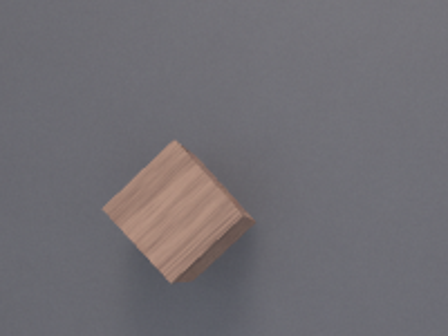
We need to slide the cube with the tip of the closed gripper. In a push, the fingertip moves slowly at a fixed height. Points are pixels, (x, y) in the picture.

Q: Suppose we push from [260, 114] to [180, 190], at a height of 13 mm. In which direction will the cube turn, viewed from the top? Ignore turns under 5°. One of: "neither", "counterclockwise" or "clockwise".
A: counterclockwise
